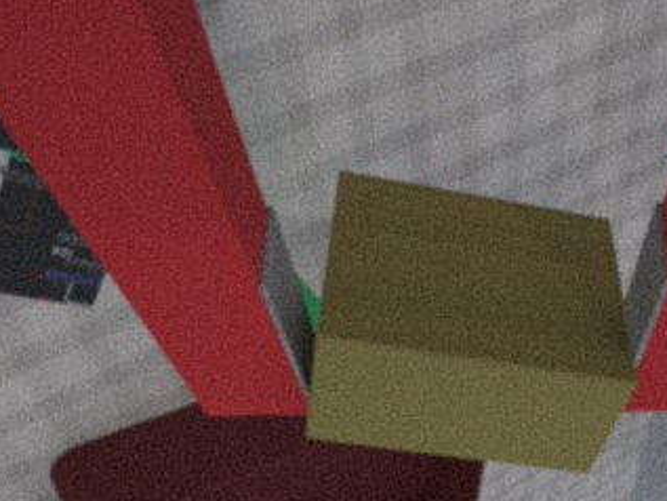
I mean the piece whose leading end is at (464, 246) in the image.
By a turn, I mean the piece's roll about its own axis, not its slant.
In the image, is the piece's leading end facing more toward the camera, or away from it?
away
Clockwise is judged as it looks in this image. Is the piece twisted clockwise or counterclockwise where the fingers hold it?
clockwise
